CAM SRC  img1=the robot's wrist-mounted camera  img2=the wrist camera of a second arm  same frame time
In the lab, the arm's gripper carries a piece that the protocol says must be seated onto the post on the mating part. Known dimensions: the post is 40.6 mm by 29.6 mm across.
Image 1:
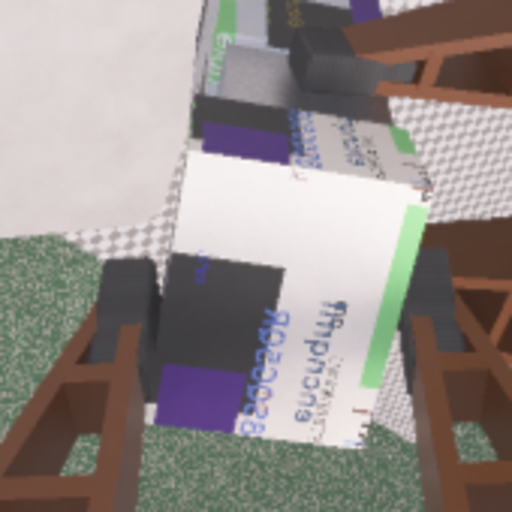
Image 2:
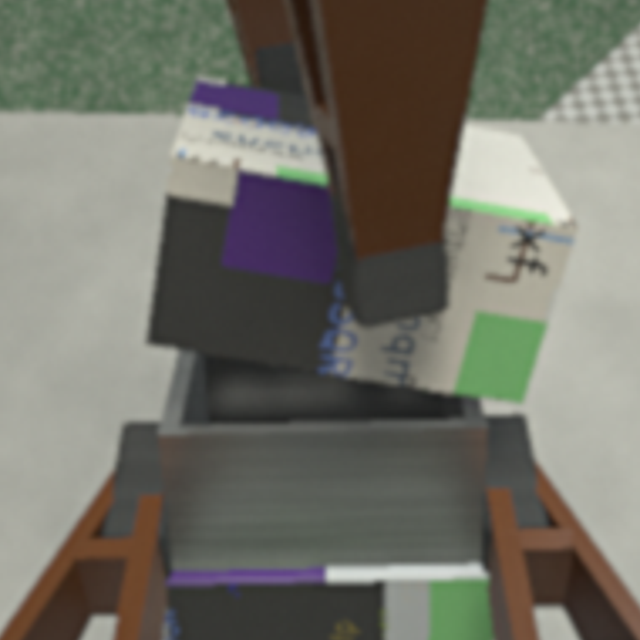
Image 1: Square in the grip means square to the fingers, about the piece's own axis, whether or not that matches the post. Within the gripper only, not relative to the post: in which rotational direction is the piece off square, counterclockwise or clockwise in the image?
Clockwise
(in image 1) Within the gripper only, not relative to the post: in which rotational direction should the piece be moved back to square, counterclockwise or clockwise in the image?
Counterclockwise
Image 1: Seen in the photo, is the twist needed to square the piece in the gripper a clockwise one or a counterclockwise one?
It's a counterclockwise twist.
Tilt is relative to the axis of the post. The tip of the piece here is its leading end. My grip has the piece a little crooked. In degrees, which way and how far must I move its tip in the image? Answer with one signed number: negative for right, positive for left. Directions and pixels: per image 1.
-2°
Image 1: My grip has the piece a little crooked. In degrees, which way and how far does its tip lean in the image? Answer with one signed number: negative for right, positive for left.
2°
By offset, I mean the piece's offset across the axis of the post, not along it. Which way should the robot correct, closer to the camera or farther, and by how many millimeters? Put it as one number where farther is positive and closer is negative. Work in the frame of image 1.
+2.1 mm
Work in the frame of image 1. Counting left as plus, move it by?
-1.7 mm
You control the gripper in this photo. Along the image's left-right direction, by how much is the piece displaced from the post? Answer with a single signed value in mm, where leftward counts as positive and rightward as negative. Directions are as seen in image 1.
+1.7 mm
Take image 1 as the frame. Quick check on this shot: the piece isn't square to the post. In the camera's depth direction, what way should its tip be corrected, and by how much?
Toward the camera, 12°
